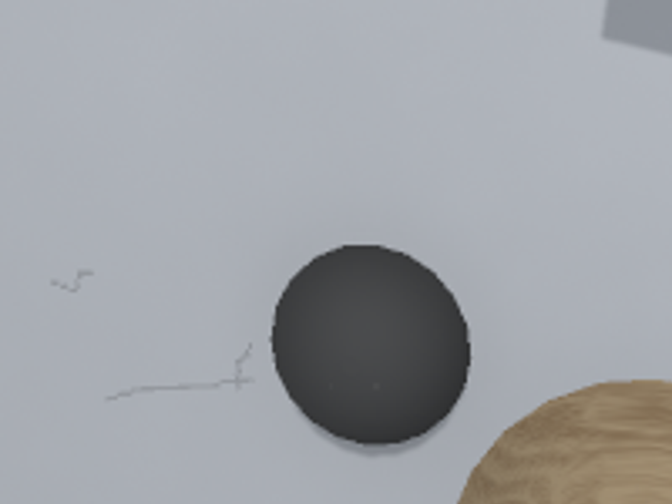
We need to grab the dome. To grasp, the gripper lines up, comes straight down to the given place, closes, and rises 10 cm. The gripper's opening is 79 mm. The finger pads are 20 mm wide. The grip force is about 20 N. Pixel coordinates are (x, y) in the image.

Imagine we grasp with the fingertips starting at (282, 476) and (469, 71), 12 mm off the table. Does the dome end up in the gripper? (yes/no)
no
